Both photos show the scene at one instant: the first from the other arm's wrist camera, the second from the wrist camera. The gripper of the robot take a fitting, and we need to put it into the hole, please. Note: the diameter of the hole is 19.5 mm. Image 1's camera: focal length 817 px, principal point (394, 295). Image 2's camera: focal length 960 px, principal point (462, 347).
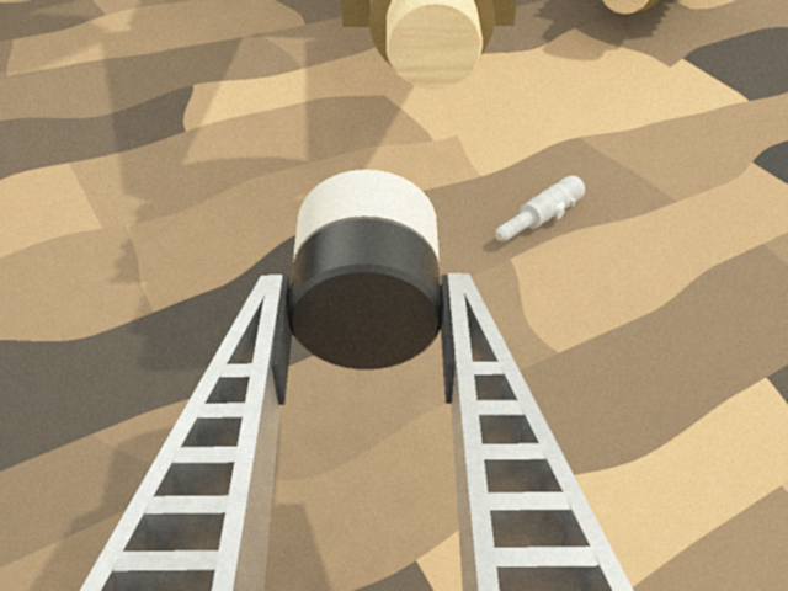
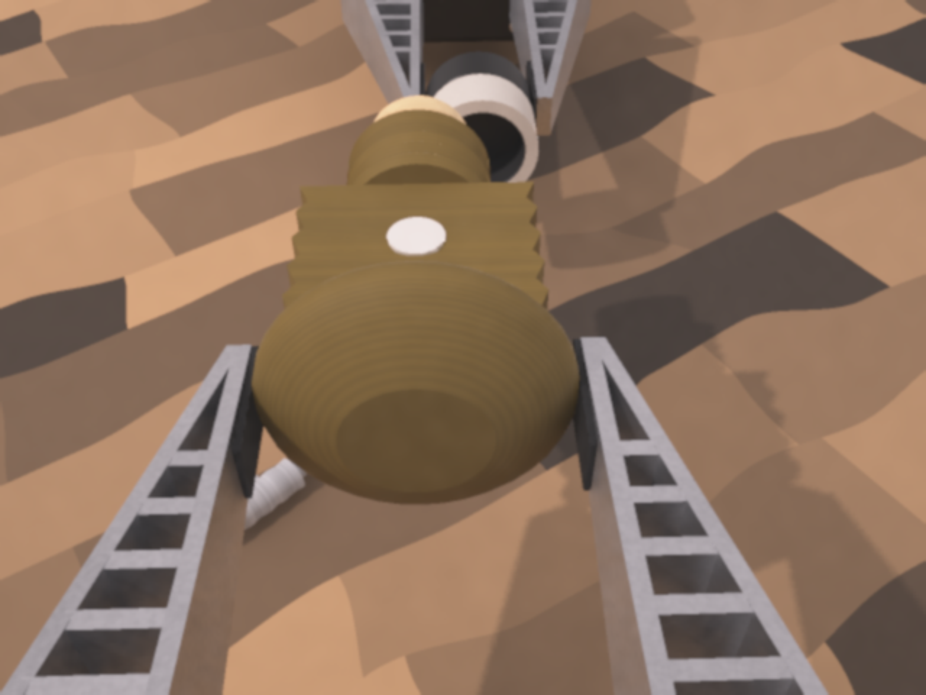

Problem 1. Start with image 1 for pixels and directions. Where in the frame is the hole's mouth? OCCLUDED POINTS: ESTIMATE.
(367, 225)
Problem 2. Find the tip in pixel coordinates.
(434, 48)
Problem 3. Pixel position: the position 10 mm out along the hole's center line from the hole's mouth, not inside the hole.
(368, 192)
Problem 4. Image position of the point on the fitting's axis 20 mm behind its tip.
(430, 4)
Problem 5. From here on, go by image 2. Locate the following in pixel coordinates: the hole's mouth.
(481, 152)
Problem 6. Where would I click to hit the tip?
(419, 137)
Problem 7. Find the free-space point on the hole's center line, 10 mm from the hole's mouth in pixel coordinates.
(483, 176)
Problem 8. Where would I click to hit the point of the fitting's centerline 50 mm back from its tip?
(417, 314)
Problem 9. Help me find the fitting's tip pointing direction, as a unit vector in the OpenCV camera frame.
[-0.03, -0.70, 0.71]
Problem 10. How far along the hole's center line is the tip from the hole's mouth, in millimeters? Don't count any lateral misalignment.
28.8 mm
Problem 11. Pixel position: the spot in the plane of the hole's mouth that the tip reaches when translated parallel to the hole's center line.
(420, 68)
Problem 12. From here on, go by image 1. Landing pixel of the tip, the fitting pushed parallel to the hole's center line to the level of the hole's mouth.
(441, 133)
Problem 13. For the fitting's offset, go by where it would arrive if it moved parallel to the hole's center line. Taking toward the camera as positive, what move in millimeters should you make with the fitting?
-20.2 mm
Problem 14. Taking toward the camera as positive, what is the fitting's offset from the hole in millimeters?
20.2 mm
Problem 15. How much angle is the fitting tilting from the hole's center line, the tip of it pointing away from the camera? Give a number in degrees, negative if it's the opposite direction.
-3
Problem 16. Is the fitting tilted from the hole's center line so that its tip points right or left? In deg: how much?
0°
